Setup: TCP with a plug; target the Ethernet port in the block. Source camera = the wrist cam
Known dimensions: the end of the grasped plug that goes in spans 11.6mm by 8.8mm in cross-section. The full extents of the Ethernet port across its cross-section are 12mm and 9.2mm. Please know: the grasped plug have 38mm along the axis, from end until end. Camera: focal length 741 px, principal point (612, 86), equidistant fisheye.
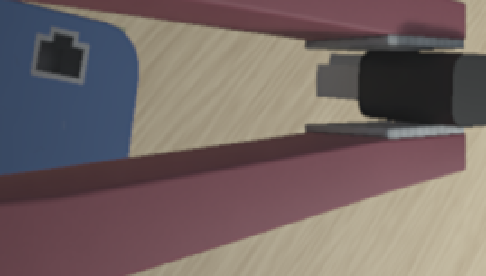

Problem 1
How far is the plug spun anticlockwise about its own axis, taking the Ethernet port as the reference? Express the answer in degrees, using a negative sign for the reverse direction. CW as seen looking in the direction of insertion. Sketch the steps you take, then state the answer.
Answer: Across its leading end, its midline runs from (335, 101) to (337, 59)
Matched to the Ethernet port, that would run from (333, 101) to (339, 59)
So it's rolled about 9° anticlockwise
Answer: 9
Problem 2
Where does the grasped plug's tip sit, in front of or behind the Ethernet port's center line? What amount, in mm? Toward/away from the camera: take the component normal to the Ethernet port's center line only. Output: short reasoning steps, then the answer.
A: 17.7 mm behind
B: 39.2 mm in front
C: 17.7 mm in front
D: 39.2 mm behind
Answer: Leading end at (336, 80), Ethernet port at (60, 59)
Gap along the axis ≈ 57.0 mm
Pushed straight in, it lands at (194, 72)
Its miss has a component of 135.4 px away from the viewer
Scale that way ≈ 3.45 px/mm
Offset = 135.4 / 3.45 = 39.2 mm
Answer: D
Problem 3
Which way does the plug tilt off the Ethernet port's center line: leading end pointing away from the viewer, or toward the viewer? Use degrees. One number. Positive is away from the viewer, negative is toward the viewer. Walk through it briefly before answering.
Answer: If it were straight, the plug would be seen about 42° from end-on
It's seen about 42° from end-on
Its tail end leans 42 - 42 = 0°
Answer: 0
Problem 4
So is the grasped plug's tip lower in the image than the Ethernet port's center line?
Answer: Yes
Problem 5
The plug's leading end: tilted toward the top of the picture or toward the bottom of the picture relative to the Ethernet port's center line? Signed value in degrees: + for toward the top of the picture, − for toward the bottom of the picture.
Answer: 0
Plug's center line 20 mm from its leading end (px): (406, 85)
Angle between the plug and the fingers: 93°
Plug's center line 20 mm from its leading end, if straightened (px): (406, 84)
